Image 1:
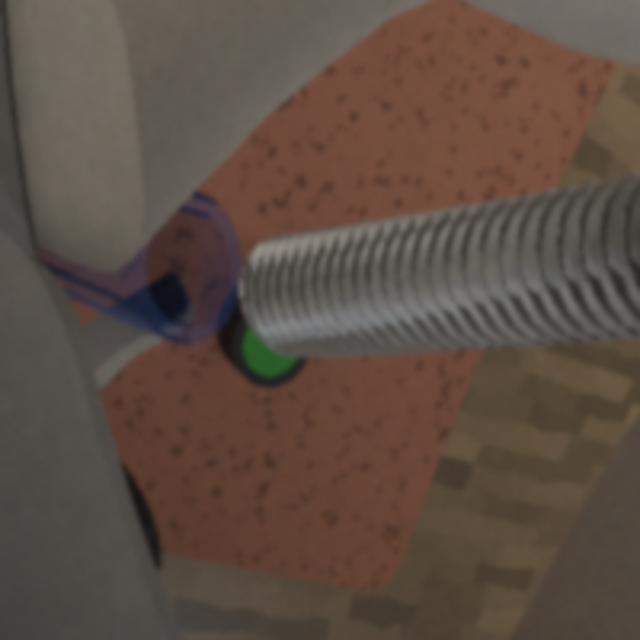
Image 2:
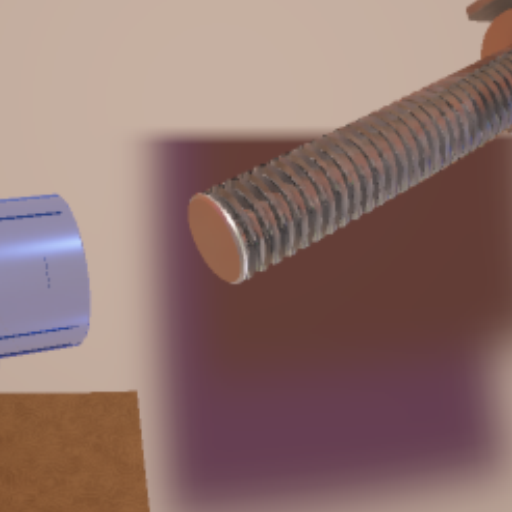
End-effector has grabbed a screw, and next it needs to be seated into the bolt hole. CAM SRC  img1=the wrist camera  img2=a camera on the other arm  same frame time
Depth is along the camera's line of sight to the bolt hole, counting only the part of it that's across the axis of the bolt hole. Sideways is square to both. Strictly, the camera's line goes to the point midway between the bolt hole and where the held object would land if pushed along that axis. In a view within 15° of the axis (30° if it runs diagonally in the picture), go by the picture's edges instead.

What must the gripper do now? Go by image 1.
Swing the screw's back end 10° down in the image and 12° away from the camera, pivoting on its tip. Shift the screw 0.17 cm away from the camera. Then push it straight in.
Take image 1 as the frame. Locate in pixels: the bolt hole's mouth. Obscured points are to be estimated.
(189, 268)
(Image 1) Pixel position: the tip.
(285, 296)
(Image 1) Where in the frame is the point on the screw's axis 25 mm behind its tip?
(368, 288)
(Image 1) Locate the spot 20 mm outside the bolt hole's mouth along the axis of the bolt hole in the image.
(256, 289)
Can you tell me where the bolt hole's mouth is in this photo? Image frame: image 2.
(65, 269)
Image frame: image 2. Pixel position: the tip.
(213, 240)
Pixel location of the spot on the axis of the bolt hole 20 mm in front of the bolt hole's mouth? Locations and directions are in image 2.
(166, 255)
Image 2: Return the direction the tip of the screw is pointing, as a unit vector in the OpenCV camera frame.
[-0.82, 0.33, -0.47]
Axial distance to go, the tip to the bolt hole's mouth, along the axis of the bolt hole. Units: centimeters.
2.98 cm
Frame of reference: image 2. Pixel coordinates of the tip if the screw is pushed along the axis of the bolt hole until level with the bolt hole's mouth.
(65, 262)
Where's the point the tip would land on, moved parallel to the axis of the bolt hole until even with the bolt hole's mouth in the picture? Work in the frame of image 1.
(183, 264)
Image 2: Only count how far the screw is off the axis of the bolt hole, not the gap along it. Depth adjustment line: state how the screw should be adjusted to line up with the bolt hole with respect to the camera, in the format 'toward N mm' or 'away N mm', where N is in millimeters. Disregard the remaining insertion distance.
away 1.2 mm
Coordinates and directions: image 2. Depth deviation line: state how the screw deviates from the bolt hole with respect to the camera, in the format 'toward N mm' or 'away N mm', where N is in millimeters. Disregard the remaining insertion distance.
toward 1.2 mm
